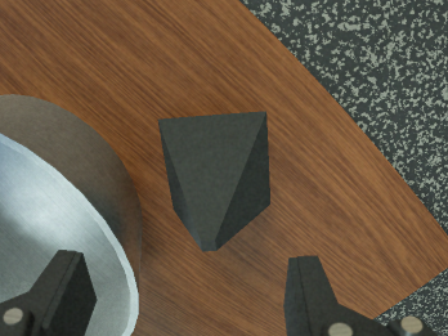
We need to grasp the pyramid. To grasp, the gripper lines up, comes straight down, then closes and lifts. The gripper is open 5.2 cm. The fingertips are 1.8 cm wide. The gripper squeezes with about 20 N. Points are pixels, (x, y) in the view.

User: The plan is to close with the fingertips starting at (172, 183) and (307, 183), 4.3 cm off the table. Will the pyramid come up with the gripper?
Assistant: Yes
